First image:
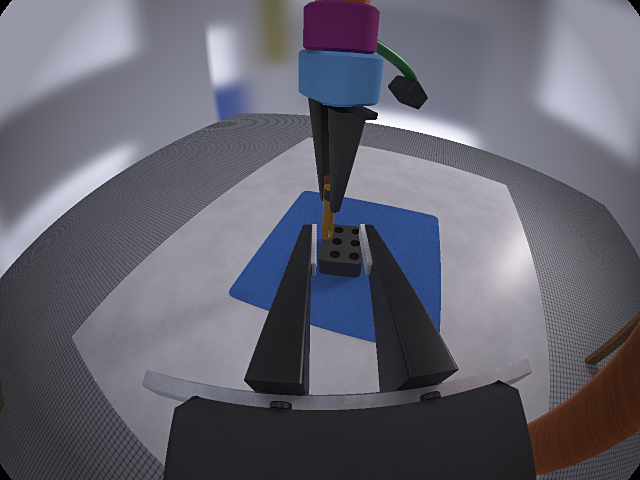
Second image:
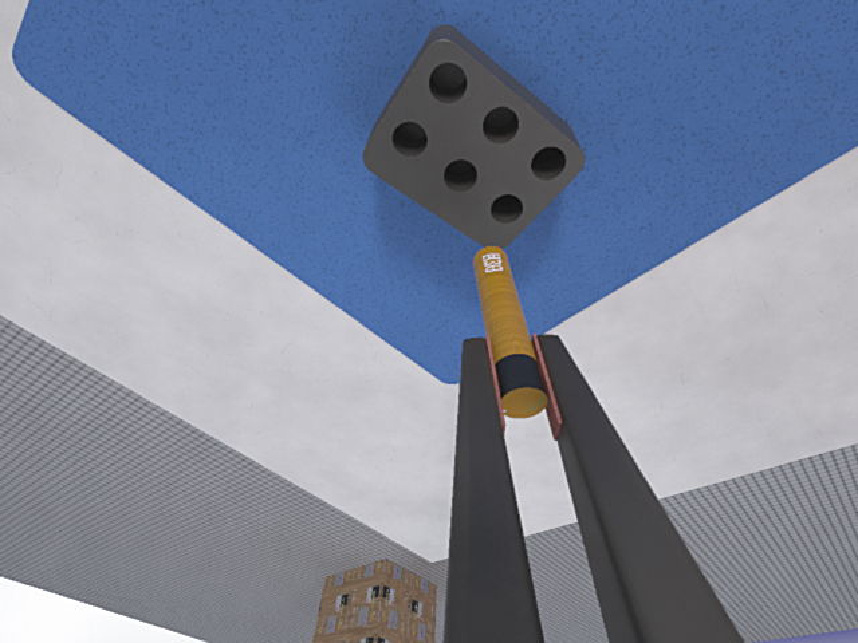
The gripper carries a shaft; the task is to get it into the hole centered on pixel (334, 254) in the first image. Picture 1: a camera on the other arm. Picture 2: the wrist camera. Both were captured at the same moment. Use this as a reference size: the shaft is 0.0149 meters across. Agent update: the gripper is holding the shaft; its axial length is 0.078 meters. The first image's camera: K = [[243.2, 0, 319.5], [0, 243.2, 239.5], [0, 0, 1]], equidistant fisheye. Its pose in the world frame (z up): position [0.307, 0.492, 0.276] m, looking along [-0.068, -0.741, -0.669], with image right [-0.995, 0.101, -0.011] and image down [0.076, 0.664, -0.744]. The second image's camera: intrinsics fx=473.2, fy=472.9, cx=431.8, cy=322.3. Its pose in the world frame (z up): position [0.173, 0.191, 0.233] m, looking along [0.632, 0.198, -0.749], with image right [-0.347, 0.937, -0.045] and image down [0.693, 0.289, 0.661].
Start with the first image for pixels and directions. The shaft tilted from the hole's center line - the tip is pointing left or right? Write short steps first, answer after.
Tip at [327, 236]
50 mm back along its center line: [329, 206]
If it were straight, that would be at [327, 205]
The difference has a component of 1.8 px right
At about 0.83 px/mm, that's 1.8 / 0.83 = 2.2 mm
Its back end leans asin(2.2 / 50) = 3° that way, so its tip points left
Answer: Left
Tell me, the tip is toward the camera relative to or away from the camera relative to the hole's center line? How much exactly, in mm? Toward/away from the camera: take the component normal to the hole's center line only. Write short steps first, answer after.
The first image: tip at [327, 236], hole at [334, 254]
The second image: tip at [490, 261], hole at [506, 209]
Let g be the gap along the axis, d the offset away from the first image's camera, and s the offset to the right in the first image
s ≈ -11.6 mm
In the first image it looks 23.8 mm out along the axis: 0.7 g + 0.71 d + 0.02 s = 23.8
In the second image it looks 20.2 mm out along the axis: 0.48 g - 0.6 d - 0.65 s = 20.2
Solving: g = 30.8 mm, d = 3.5 mm
Answer: Away, 3.5 mm
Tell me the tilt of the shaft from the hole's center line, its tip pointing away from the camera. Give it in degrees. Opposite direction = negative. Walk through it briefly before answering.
Tip at [327, 236]
50 mm back along its center line: [329, 206]
If it were straight, that would be at [327, 205]
The difference has a component of 1.6 px toward the camera
At about 0.46 px/mm, that's 1.6 / 0.46 = 3.5 mm
Its back end leans asin(3.5 / 50) = 4° that way, so its tip points away from the camera
Answer: 4
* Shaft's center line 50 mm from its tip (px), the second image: [508, 340]
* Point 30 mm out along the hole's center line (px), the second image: [511, 243]
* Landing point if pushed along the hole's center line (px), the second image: [487, 225]
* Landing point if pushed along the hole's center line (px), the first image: [326, 252]
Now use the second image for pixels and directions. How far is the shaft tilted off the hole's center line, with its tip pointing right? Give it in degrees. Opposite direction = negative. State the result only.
-5
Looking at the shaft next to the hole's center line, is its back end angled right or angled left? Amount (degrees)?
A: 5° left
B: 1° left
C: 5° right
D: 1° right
C
